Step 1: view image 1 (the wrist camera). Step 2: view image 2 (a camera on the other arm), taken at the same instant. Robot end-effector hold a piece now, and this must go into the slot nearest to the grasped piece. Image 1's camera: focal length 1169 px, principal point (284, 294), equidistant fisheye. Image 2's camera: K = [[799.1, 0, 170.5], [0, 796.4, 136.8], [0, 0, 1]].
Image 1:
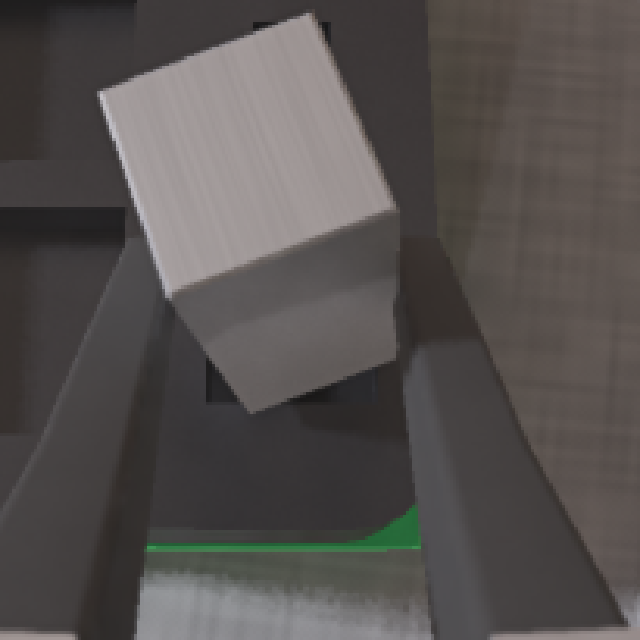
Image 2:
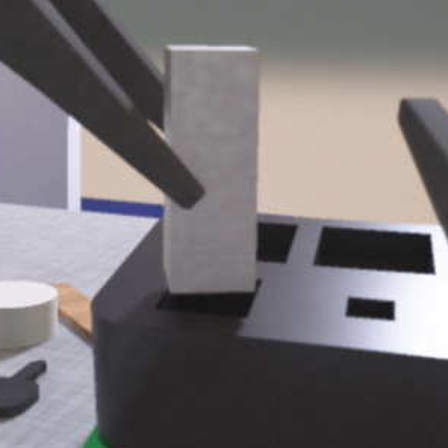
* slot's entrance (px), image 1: (292, 318)
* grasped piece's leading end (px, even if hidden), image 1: (296, 315)
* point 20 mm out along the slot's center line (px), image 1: (293, 279)
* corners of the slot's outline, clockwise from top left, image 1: (208, 237), (375, 237), (378, 402), (206, 402)
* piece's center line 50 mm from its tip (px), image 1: (254, 184)
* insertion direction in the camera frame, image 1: [0.00, 0.26, 0.97]
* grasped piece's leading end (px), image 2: (207, 279)
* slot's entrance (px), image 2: (210, 293)
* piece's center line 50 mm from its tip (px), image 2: (209, 85)
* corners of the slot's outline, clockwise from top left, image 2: (177, 272), (262, 279), (247, 318), (153, 309)
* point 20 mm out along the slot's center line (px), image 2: (209, 220)
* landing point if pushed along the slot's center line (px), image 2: (207, 294)
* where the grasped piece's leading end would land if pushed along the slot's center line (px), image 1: (296, 322)

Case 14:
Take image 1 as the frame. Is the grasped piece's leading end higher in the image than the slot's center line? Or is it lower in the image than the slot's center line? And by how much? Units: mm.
lower, 0.6 mm

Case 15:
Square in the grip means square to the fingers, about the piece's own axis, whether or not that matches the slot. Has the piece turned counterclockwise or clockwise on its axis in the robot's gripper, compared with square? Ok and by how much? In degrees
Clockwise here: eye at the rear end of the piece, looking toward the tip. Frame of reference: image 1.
counterclockwise, 20 deg

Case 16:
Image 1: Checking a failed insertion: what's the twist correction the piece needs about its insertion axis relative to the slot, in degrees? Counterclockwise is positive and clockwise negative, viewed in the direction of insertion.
-20°

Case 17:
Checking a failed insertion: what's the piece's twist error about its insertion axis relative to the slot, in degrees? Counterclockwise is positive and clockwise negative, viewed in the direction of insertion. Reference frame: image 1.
20°

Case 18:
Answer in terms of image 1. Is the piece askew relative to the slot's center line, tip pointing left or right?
right

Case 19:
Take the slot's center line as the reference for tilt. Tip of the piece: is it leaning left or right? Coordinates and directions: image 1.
Right.

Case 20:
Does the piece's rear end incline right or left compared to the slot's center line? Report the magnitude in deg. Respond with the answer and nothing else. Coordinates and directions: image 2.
right, 1 deg
